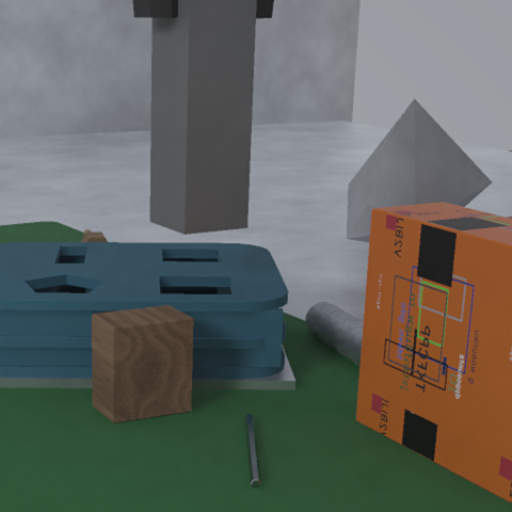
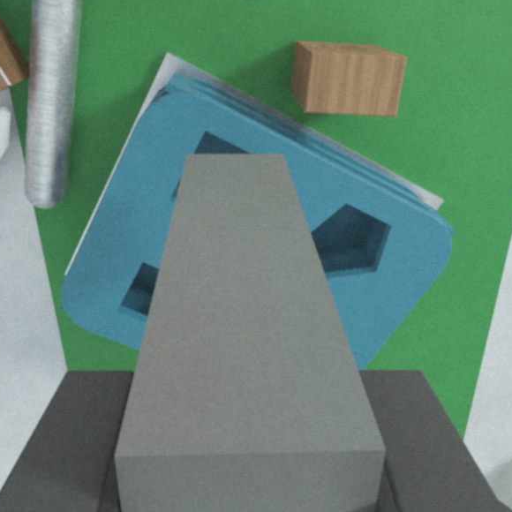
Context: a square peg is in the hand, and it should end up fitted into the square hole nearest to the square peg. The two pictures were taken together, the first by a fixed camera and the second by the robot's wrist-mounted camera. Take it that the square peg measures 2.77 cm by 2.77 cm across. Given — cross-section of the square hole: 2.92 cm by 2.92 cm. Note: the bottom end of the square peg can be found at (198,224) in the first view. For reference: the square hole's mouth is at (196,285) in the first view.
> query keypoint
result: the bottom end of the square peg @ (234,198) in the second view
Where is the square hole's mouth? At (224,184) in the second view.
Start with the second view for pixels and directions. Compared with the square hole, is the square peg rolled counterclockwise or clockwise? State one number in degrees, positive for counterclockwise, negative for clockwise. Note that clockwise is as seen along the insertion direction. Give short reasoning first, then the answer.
Across its tip, its midline runs from (188,198) to (280,197)
Matched to the square hole, that would run from (193,178) to (274,217)
So it's rolled about 28° counterclockwise
Final answer: 28
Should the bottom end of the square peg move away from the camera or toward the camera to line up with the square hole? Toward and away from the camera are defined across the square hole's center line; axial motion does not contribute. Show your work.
The second view: tip at (234,198), square hole at (224,184)
The first view: tip at (198,224), square hole at (196,285)
Let g be the gap along the axis, d the offset away from the second view's camera, and s the offset to the right in the second view
s ≈ 3.5 mm
In the second view it looks 4.0 mm out along the axis: 0.38 g + 0.93 d - 0.03 s = 4.0
In the first view it looks 23.2 mm out along the axis: 0.97 g + 0.21 d - 0.12 s = 23.2
Solving: g = 25.7 mm, d = -6.1 mm
Final answer: Away
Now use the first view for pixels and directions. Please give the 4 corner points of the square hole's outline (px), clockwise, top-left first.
(159,276), (230,276), (235,294), (160,293)
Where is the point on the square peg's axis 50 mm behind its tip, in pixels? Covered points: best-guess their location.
(201,92)
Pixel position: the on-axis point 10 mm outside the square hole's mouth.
(196,260)
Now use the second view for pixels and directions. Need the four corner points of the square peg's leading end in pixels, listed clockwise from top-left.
(186,154), (283,154), (279,238), (189,239)
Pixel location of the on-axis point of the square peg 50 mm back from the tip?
(239,298)
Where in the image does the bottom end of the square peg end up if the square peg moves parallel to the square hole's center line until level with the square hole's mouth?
(233,168)
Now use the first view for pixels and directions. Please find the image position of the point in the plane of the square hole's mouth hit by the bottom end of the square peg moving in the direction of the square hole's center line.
(196,289)
